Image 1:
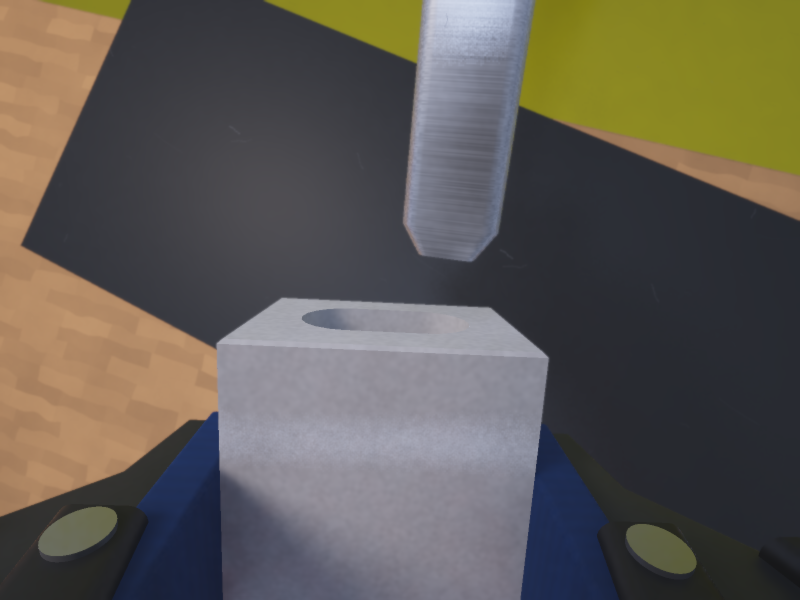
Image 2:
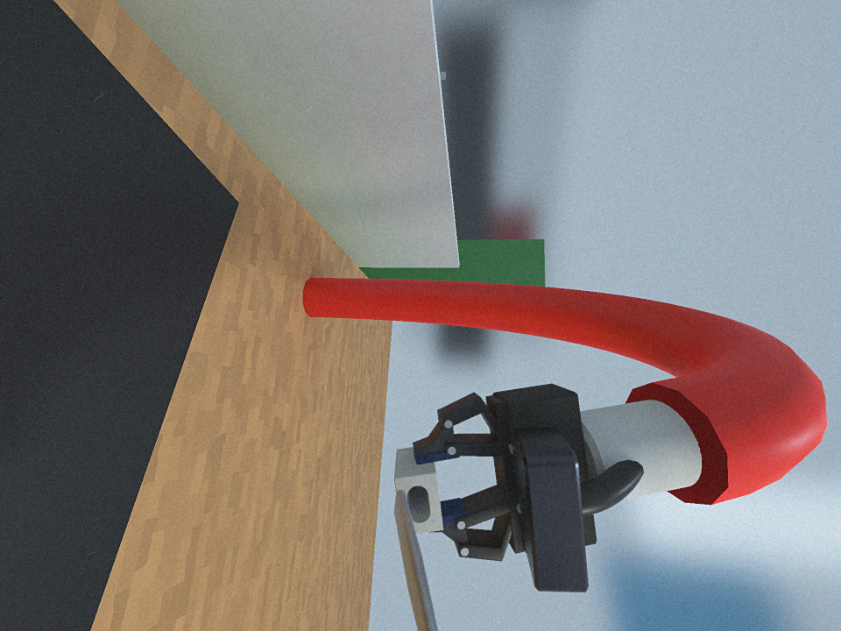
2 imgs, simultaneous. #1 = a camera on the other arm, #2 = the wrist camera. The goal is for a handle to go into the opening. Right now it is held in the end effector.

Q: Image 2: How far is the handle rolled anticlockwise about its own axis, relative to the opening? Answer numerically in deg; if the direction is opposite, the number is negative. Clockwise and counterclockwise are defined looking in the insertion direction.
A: -13
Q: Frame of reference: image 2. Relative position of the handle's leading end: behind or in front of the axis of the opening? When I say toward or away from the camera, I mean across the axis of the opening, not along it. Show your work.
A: Image 2: leading end at (398, 499), opening at (418, 504)
Image 1: leading end at (446, 256), opening at (386, 319)
Let g be the gap along the axis, d the offset away from image 2's camera, and s the offset to the right in image 2
s ≈ -10.3 mm
In image 2 it looks -2.9 mm out along the axis: 0.48 g + 0.88 d + 0.05 s = -2.9
In image 1 it looks 9.1 mm out along the axis: 0.98 g + 0.03 d - 0.22 s = 9.1
Solving: g = 7.2 mm, d = -6.6 mm
Answer: in front
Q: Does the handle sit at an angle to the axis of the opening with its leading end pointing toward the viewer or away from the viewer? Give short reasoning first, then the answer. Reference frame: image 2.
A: If it were straight, the handle would be seen about 28° from end-on
It's seen about 26° from end-on
Its tail end leans 28 - 26 = 2° toward the viewer, so its leading end points away from the viewer
Answer: away
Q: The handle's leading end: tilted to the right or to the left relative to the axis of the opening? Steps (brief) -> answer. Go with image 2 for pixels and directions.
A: Leading end at (398, 499)
50 mm back along its center line: (413, 564)
If it were straight, that would be at (395, 572)
The difference has a component of 18.1 px to the right
At about 2.76 px/mm, that's 18.1 / 2.76 = 6.6 mm
Its tail end leans asin(6.6 / 50) = 8° that way, so its leading end points to the left
Answer: left
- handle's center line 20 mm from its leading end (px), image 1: (465, 98)
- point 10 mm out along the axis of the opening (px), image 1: (390, 234)
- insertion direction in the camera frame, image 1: [-0.05, 0.98, 0.18]
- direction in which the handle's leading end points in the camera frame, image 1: [-0.09, 0.95, 0.31]
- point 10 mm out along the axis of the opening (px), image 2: (419, 515)
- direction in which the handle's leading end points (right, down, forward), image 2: [-0.16, 0.06, 0.99]
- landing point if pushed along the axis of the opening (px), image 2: (399, 492)
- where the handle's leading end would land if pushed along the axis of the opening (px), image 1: (442, 307)
